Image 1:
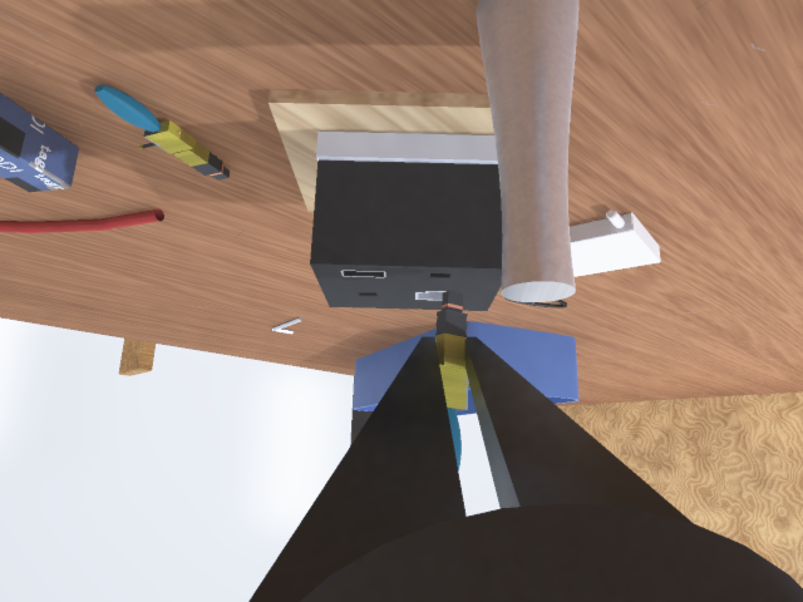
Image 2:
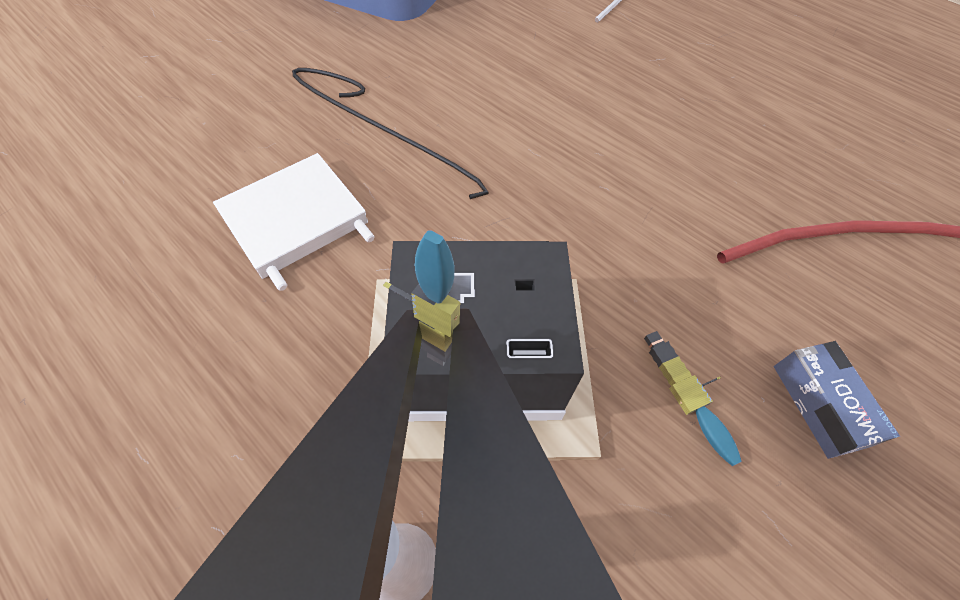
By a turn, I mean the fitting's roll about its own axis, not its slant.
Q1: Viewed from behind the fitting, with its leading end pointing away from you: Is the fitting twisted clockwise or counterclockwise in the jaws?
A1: clockwise
